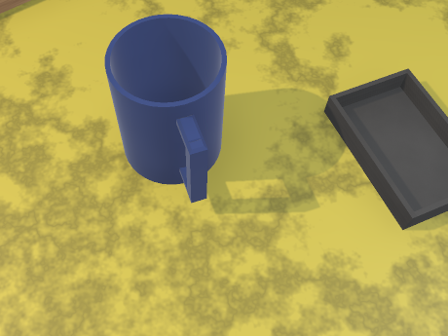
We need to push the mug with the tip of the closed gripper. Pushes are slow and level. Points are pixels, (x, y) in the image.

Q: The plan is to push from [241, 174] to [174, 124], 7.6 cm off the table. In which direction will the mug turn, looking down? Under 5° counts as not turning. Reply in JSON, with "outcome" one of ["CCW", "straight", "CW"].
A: {"outcome": "CW"}
